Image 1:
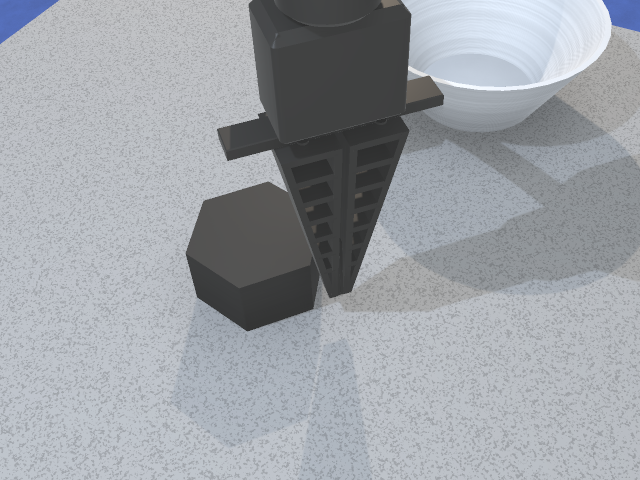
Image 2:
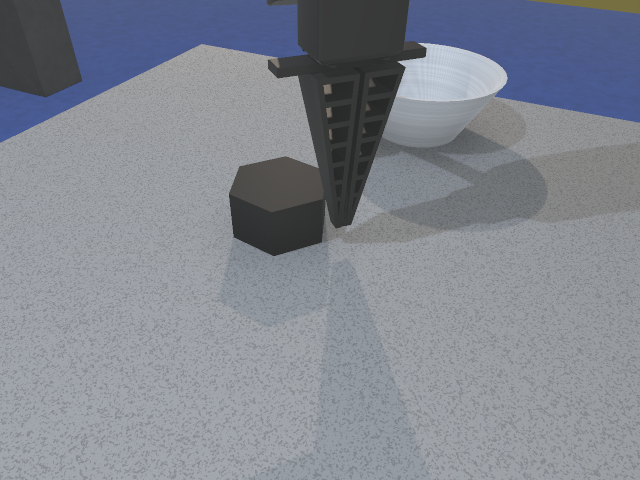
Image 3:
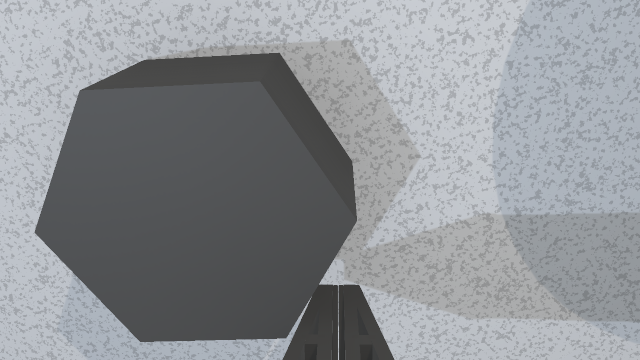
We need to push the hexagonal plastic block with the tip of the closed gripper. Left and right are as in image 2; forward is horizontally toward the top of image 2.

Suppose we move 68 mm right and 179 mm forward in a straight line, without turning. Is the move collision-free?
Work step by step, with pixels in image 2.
Path of the gripper's tip: (340, 223) to (402, 117)
Height above the table: 16 mm to 16 mm
After 115 mm, a finger hits the bowl at (396, 96).
Answer: No
